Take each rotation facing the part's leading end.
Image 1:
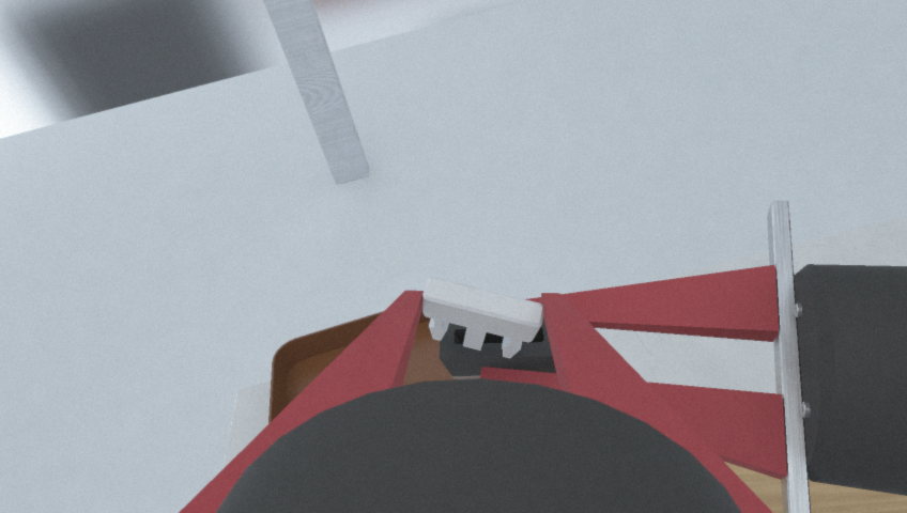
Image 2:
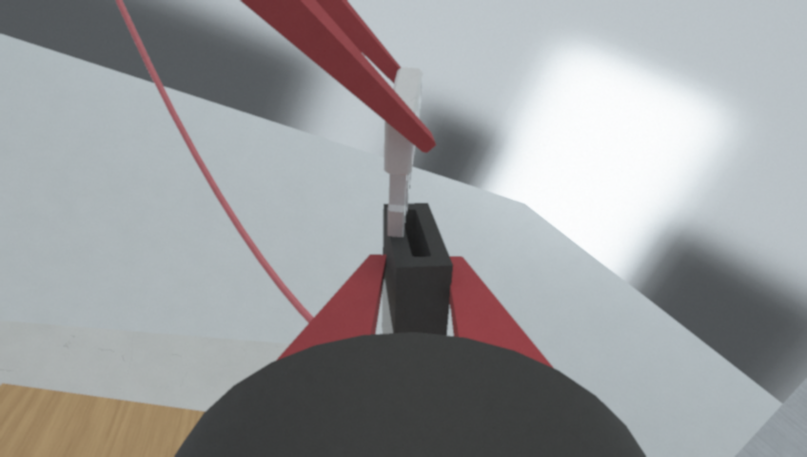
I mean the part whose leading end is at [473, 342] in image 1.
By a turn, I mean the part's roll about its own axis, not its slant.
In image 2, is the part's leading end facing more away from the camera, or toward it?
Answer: away
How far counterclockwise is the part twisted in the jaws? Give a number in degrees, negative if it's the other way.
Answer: +12
